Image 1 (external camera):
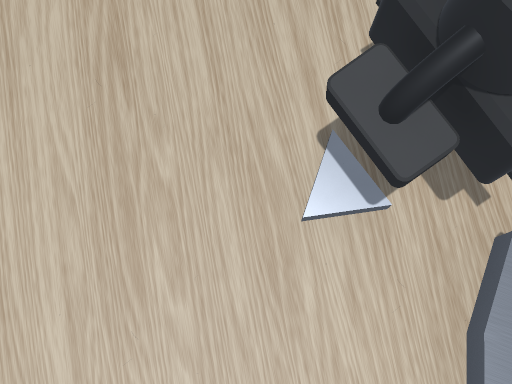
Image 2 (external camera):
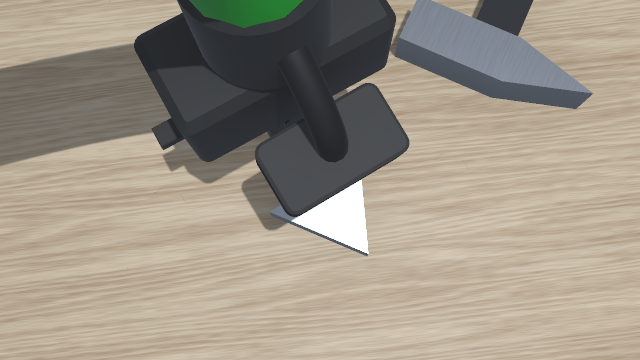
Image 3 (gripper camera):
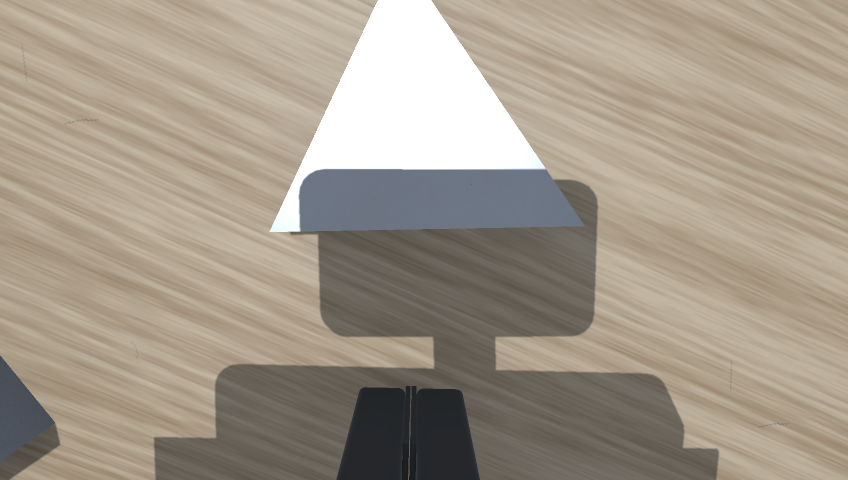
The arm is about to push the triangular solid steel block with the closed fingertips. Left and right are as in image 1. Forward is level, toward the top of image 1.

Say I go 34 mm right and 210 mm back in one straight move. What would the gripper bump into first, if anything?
The hammer
